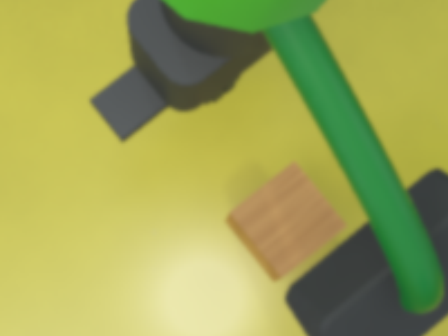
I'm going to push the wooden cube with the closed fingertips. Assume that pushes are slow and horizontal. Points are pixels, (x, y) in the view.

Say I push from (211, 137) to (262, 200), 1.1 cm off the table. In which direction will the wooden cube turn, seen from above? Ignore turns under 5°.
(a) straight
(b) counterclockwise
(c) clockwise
a

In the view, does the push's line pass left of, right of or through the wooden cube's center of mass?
Through it

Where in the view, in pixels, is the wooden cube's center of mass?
(283, 223)

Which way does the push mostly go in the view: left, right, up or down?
down
